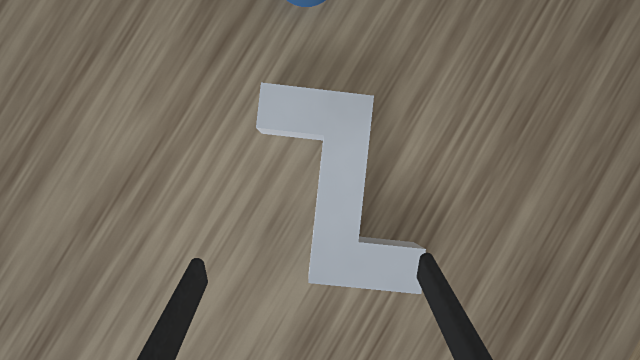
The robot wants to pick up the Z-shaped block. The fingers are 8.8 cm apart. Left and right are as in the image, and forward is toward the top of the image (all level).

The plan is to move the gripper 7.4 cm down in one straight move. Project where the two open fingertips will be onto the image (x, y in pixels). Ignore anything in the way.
(245, 239) and (378, 236)

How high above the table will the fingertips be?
0.1 cm

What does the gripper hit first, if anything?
The Z-shaped block

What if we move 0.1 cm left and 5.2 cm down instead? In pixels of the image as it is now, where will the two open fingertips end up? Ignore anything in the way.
(235, 245) and (385, 242)

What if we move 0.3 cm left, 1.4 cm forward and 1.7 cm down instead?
(213, 232) and (399, 228)

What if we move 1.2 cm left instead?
(176, 273) and (389, 267)
